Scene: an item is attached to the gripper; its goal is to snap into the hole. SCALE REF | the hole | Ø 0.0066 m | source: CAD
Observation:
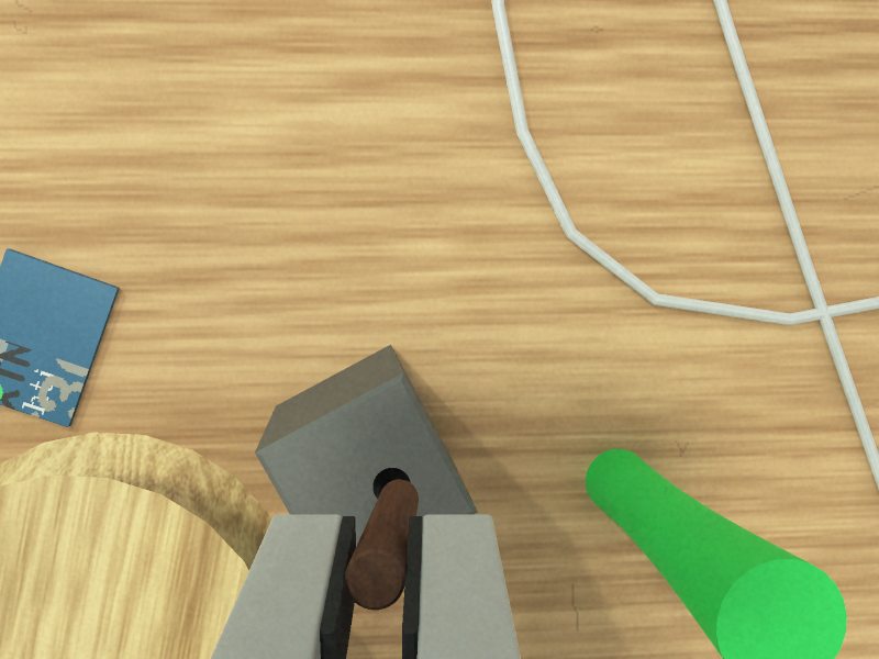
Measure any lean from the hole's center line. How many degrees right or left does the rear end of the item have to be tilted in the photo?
5° right.
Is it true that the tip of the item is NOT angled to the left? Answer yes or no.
yes
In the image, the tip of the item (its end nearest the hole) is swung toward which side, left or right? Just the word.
right
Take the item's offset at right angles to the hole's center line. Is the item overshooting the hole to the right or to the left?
right
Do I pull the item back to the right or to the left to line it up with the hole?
left
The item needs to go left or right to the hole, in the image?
Left
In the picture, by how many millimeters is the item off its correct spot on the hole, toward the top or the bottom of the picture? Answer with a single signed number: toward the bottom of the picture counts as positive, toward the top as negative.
-0.7 mm
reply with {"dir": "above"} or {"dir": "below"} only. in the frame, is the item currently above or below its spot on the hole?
{"dir": "above"}
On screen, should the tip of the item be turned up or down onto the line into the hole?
up
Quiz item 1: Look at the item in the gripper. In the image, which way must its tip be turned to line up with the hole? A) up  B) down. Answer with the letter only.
A
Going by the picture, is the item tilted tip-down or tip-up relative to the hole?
tip-down
